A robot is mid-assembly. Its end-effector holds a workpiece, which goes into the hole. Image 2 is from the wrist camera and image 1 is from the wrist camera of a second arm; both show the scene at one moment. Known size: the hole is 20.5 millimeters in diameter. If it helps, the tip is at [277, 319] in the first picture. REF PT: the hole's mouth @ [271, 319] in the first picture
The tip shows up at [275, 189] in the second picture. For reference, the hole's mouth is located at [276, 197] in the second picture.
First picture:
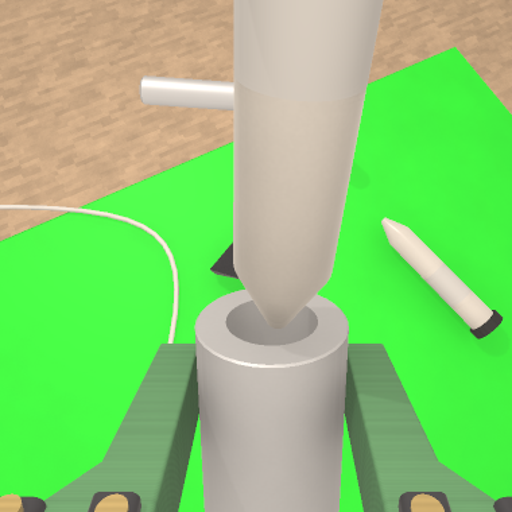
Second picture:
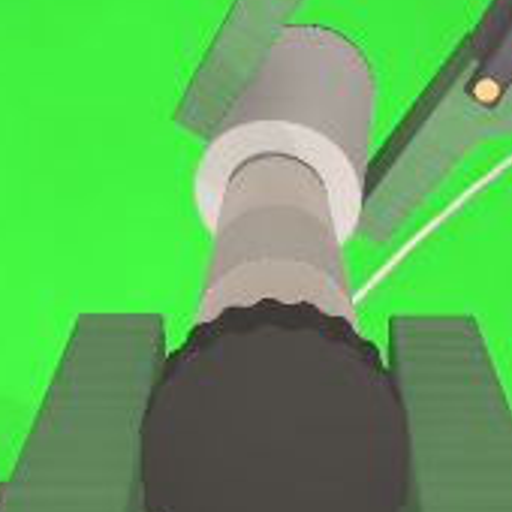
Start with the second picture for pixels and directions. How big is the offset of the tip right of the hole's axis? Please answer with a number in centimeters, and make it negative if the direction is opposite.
-0.06

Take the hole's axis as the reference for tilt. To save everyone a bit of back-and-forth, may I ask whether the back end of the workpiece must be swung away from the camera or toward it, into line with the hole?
Away

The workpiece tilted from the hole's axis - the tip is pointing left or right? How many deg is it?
3° left

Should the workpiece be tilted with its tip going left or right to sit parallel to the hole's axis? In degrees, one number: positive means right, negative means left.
3

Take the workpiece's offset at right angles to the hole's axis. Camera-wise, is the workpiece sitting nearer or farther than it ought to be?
nearer

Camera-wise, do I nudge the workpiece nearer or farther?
farther

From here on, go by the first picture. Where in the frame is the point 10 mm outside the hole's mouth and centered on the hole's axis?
[271, 278]

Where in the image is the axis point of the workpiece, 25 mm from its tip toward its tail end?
[285, 231]

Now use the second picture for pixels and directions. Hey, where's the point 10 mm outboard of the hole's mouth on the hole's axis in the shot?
[269, 224]

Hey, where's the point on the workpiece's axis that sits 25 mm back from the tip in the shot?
[275, 220]

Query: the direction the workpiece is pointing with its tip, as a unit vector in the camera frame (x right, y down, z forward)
[-0.01, -0.04, 1.00]

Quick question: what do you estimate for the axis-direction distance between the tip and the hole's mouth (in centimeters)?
0.10

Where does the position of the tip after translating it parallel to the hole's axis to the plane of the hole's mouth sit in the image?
[276, 187]

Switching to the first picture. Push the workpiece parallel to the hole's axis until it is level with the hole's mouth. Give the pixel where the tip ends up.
[277, 324]
